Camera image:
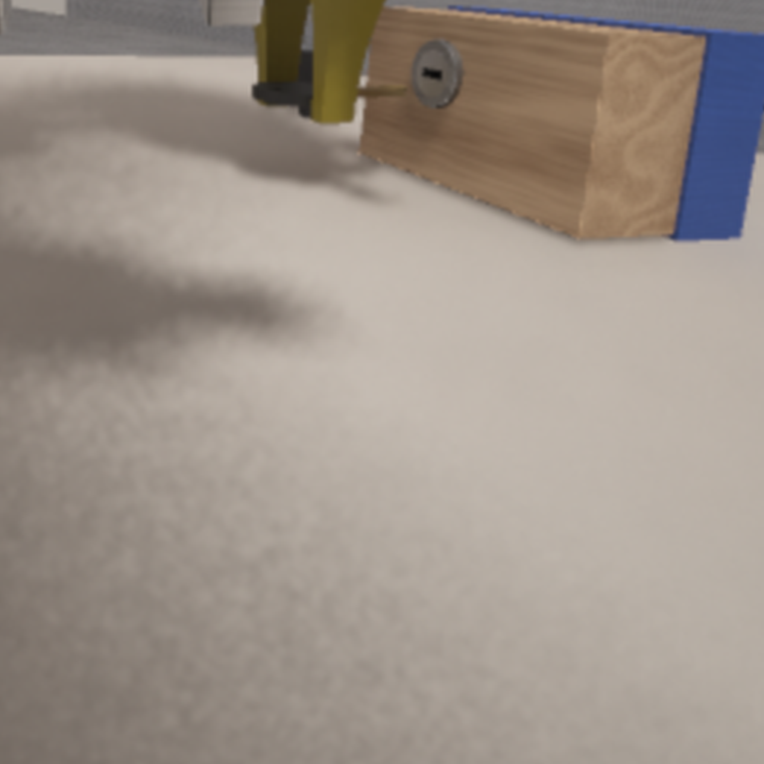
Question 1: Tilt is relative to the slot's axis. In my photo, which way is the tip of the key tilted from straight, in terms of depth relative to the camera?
Away from the camera
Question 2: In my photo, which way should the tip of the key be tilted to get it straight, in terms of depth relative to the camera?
Toward the camera
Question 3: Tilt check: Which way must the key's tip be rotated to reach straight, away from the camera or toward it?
The tip must be rotated 5° toward the camera.
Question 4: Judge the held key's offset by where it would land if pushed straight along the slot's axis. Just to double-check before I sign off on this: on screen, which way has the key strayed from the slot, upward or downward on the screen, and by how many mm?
Downward, 5.2 mm
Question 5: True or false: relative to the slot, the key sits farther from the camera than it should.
True
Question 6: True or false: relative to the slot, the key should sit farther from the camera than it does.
False
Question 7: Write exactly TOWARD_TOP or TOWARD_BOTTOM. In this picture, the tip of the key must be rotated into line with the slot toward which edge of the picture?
TOWARD_BOTTOM
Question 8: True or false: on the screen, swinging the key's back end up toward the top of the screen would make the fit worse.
False
